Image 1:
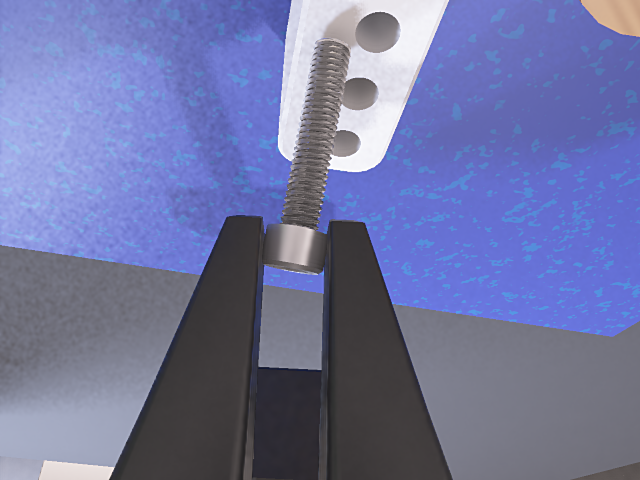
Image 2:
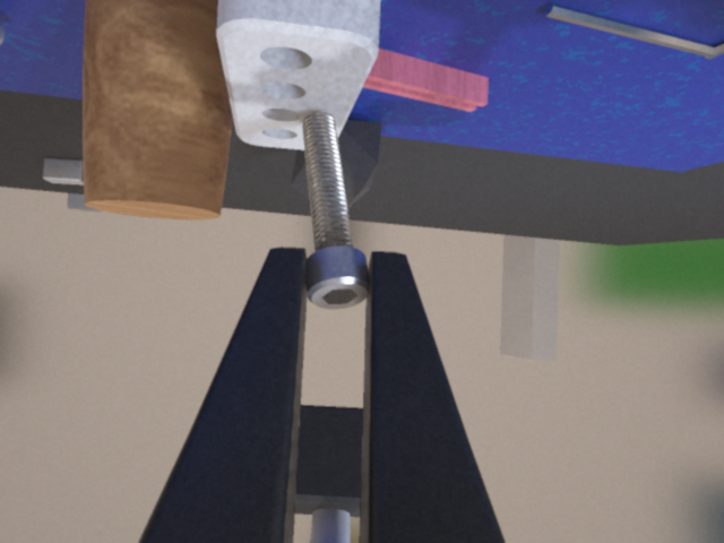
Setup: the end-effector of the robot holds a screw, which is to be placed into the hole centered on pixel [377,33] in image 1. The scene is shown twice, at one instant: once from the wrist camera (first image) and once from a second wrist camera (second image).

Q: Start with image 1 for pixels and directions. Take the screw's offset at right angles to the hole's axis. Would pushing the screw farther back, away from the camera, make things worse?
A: Yes

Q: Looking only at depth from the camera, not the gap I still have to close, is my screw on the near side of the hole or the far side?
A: It's on the far side.

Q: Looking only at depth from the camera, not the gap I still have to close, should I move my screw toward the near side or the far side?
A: Toward the near side.

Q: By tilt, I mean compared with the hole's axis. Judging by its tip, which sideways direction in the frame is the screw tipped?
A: Right

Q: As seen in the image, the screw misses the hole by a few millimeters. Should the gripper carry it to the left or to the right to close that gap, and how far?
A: To the right, 9.3 mm

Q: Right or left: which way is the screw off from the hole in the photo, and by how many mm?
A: Left, 9.3 mm

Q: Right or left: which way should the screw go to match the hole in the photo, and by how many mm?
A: Right, 9.3 mm

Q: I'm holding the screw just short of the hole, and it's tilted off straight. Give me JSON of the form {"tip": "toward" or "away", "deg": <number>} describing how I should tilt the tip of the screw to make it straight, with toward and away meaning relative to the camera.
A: {"tip": "away", "deg": 26.8}

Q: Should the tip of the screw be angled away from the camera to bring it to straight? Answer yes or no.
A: yes
